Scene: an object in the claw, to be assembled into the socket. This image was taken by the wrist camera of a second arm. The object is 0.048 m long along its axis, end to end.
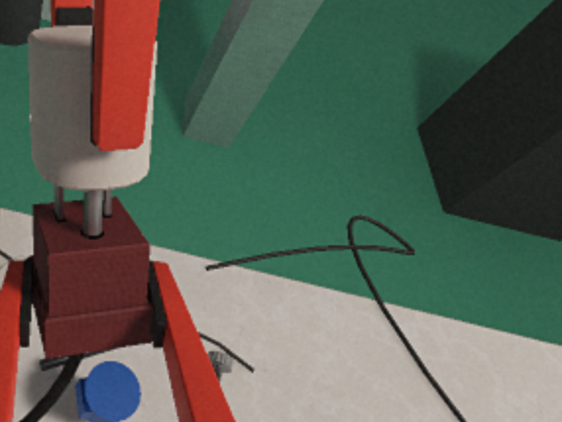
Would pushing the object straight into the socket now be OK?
Yes. It's lined up and straight, so guide it straight in.
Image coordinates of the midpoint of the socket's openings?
(86, 222)
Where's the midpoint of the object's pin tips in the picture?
(86, 221)
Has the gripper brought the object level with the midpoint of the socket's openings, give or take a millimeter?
yes
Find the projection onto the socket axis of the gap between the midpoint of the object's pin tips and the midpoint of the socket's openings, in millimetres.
0.1 mm
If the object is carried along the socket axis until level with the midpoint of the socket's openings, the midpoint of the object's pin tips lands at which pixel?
(86, 222)
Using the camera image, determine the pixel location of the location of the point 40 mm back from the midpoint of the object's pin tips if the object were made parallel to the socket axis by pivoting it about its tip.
(89, 70)
